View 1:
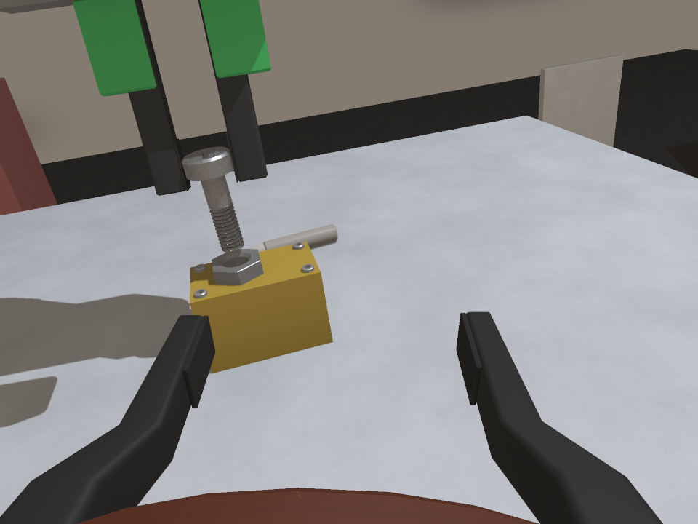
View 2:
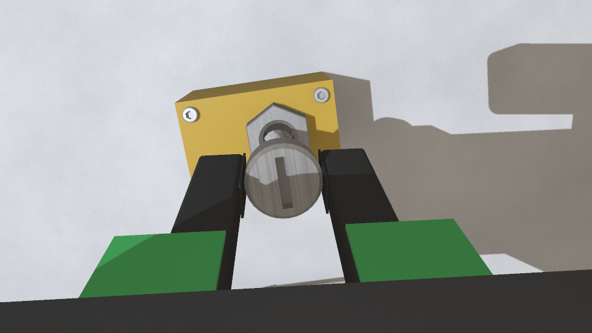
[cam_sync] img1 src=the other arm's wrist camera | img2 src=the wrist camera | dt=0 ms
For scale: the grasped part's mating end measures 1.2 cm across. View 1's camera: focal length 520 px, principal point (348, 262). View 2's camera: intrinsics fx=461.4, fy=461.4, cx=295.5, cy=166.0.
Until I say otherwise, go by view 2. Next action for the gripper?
It's lined up and straight, so guide it straight in.
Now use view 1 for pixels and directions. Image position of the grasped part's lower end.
(233, 247)
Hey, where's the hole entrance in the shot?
(235, 259)
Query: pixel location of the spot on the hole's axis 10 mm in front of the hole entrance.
(231, 242)
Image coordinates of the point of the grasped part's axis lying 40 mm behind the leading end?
(211, 172)
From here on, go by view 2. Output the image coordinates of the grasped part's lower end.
(277, 144)
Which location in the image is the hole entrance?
(278, 139)
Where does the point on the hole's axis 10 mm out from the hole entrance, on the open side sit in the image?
(278, 145)
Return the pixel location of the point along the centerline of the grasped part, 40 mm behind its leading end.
(282, 173)
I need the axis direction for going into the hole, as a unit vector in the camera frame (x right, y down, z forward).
[-0.04, -0.27, 0.96]
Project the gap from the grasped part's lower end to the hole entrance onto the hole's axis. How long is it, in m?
0.0069 m
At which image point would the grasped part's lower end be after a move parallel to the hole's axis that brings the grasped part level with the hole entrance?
(277, 140)
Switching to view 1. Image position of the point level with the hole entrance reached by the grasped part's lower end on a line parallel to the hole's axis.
(236, 259)
